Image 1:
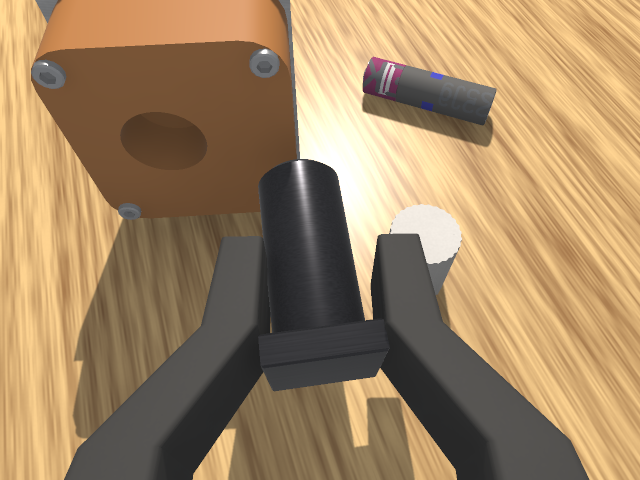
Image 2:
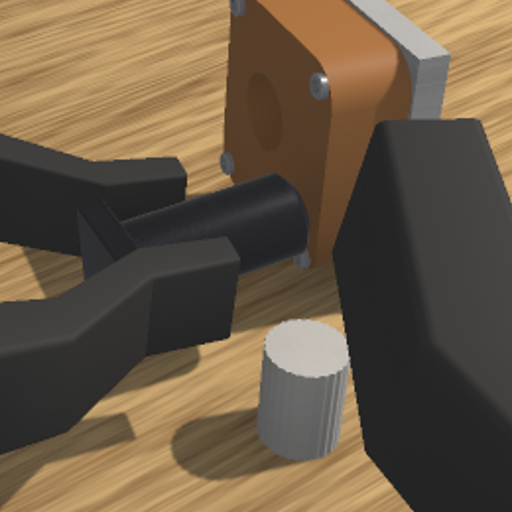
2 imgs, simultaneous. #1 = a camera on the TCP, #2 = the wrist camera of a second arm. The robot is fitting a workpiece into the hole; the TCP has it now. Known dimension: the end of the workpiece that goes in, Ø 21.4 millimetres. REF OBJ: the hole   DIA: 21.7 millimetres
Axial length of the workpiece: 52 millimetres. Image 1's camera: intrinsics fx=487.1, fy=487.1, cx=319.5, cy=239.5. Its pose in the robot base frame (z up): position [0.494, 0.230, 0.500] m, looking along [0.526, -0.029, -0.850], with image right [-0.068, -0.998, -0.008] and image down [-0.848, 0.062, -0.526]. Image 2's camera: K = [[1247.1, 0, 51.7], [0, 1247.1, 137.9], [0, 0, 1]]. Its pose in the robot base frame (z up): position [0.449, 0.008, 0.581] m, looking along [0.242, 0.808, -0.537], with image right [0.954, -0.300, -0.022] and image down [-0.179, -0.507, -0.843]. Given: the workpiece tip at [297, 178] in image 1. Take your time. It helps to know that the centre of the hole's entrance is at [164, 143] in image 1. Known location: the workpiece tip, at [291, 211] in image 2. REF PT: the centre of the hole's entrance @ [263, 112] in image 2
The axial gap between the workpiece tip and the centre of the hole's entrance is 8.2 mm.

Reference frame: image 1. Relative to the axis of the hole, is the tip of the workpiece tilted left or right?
left
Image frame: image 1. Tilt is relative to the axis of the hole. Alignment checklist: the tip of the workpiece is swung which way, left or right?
left
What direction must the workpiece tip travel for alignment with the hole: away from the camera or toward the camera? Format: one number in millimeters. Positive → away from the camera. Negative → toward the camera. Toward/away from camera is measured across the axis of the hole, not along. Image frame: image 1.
-1.4
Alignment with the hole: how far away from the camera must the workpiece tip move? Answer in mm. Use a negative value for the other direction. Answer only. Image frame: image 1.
-1.4
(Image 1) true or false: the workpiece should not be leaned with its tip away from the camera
false
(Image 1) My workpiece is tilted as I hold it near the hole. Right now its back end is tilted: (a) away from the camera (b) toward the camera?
a
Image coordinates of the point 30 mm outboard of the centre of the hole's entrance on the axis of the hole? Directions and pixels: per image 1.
[151, 240]
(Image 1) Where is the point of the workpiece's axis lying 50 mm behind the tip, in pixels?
[324, 365]
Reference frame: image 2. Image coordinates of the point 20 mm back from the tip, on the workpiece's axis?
[219, 236]
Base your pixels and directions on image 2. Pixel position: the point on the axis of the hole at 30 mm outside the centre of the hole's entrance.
[159, 132]
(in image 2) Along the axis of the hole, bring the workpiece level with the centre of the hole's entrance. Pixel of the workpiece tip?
[321, 205]
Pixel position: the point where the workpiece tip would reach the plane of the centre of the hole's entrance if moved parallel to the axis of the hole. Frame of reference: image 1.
[296, 155]
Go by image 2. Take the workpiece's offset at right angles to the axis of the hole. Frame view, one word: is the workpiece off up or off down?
down
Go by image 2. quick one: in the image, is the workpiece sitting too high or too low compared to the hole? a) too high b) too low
b
